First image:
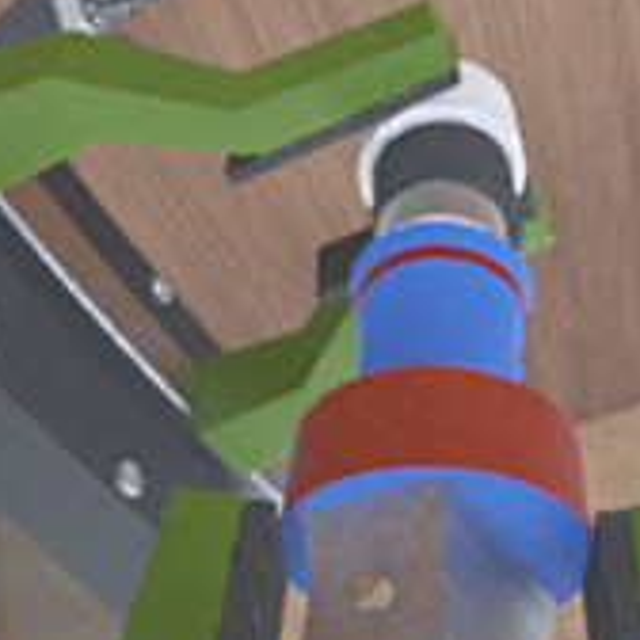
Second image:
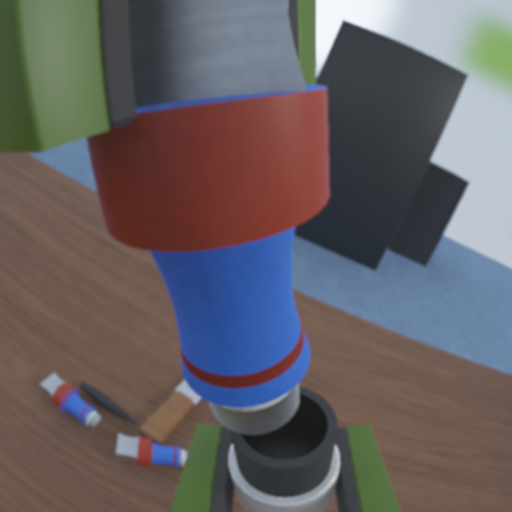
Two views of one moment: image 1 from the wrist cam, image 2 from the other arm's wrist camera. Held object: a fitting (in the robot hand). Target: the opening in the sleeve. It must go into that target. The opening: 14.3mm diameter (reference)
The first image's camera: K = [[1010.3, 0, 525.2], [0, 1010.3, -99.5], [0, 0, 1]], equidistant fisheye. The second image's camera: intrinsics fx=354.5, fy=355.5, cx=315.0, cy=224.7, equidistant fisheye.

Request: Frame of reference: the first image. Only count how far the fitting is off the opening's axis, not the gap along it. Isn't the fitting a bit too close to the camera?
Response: Yes
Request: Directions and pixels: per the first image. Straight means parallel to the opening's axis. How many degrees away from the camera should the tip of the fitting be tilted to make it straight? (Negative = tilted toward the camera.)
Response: -4°
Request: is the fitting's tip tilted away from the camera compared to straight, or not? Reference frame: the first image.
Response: yes
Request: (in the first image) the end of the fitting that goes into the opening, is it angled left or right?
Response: right
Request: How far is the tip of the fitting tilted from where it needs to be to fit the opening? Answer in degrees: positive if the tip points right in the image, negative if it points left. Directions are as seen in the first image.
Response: +4°
